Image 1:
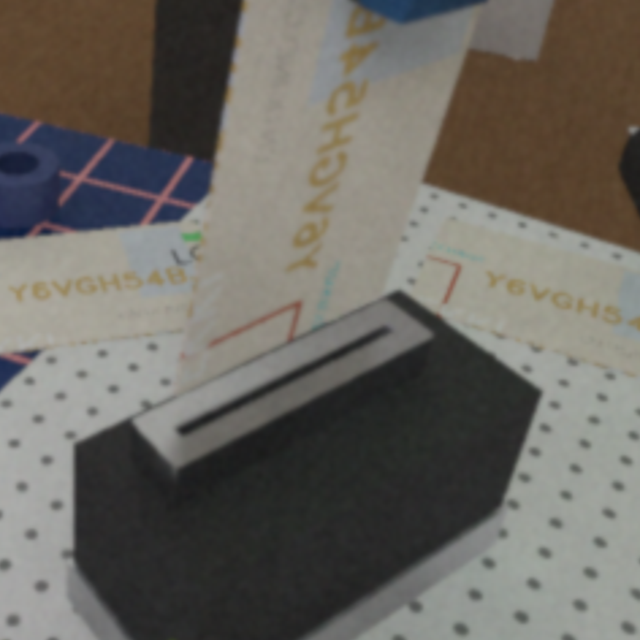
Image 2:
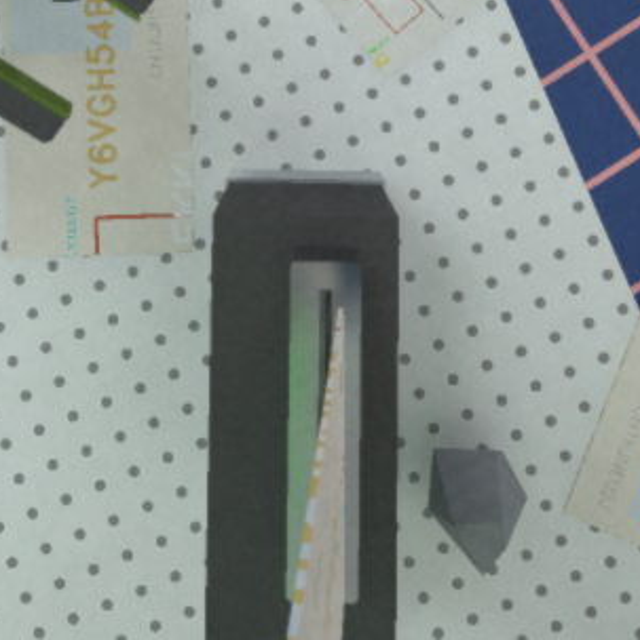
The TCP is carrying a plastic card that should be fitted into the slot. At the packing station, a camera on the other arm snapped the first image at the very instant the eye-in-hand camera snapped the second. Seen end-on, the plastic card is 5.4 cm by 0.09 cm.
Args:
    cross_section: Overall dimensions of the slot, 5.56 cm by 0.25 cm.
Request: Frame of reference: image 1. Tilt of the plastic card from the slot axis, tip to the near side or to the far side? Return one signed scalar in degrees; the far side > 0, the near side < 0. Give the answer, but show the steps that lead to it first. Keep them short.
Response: Tip at (284, 341)
50 mm back along its center line: (340, 132)
If it were straight, that would be at (319, 117)
The difference has a component of 10.7 px to the near side
At about 2.89 px/mm, that's 10.7 / 2.89 = 3.7 mm
Its tail end leans asin(3.7 / 50) = 4° that way, so its tip points to the far side
So: 4
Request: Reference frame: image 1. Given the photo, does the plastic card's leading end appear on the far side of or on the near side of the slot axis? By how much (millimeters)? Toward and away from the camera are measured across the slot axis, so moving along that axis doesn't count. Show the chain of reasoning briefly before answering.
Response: Image 1: tip at (284, 341), slot at (291, 375)
Image 2: tip at (341, 449), slot at (324, 430)
Let g be the gap along the axis, d the offset away from image 1's camera, and s the offset to the right in image 1
s ≈ -2.3 mm
In image 1 it looks 6.3 mm out along the axis: 0.74 g + 0.67 d + 0.01 s = 6.3
In image 2 it looks 3.2 mm across the axis (right is positive): 0.62 d - 0.78 s = 3.2
Solving: g = 6.5 mm, d = 2.3 mm
So: far side, 2.3 mm
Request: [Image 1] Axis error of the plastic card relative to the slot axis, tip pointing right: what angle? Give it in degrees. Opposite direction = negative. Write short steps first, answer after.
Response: Tip at (284, 341)
50 mm back along its center line: (340, 132)
If it were straight, that would be at (319, 117)
The difference has a component of 23.5 px right
At about 6.09 px/mm, that's 23.5 / 6.09 = 3.9 mm
Its tail end leans asin(3.9 / 50) = 4° that way, so its tip points left
So: -4
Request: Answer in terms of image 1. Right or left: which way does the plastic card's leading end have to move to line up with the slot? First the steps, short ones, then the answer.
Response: Tip at (284, 341), slot at (291, 375)
Gap along the axis ≈ 6.5 mm
Pushed straight in, it lands at (280, 365)
Its miss has a component of 12.0 px left
Scale that way ≈ 5.1 px/mm
Offset = 12.0 / 5.1 = 2.4 mm
So: right
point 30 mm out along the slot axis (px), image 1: (311, 253)
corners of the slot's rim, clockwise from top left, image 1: (174, 426), (385, 323), (394, 329), (182, 435)
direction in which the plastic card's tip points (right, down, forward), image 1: [-0.09, 0.75, 0.65]
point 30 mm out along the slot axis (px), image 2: (329, 531)
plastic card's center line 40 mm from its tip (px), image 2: (326, 610)
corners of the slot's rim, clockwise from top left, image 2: (319, 291), (331, 291), (328, 571), (316, 571)
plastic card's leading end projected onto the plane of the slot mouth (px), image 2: (340, 431)
